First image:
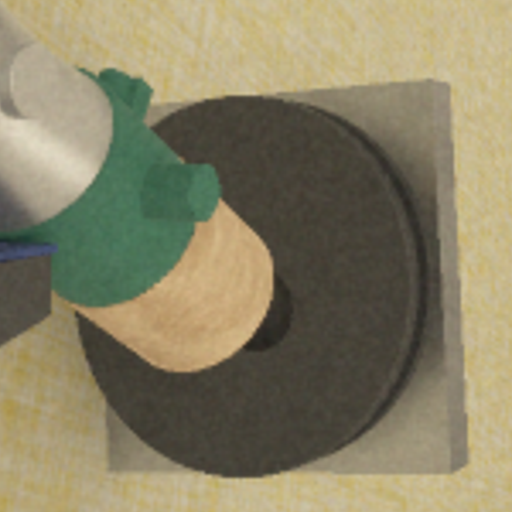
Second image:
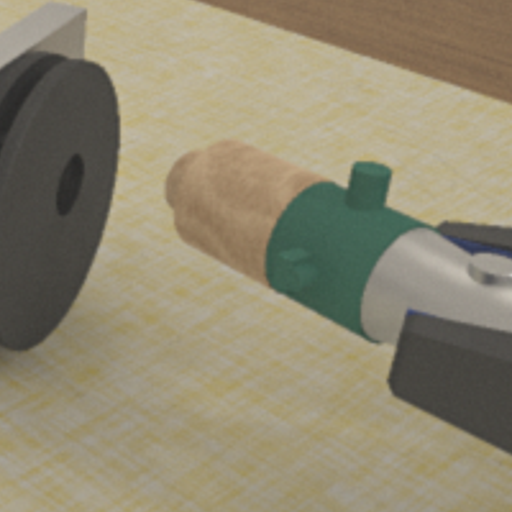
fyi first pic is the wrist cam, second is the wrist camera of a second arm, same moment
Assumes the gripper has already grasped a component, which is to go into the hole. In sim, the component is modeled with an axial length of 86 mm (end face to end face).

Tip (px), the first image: (222, 314)
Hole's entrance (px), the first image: (254, 308)
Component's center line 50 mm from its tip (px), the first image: (58, 172)
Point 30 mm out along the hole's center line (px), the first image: (166, 321)
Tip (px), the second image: (187, 180)
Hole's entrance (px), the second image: (70, 185)
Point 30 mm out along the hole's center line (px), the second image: (192, 217)
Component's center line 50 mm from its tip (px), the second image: (372, 270)
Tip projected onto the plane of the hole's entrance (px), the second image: (71, 151)
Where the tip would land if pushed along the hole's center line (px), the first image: (300, 302)
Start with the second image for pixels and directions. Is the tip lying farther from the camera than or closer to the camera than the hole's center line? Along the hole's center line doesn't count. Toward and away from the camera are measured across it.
Closer
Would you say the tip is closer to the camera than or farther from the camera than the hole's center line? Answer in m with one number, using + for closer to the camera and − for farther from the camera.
0.005
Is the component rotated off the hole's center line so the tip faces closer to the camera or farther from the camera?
Farther
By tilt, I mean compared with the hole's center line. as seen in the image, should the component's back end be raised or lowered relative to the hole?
it should be raised.
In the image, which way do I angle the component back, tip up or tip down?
Tip down
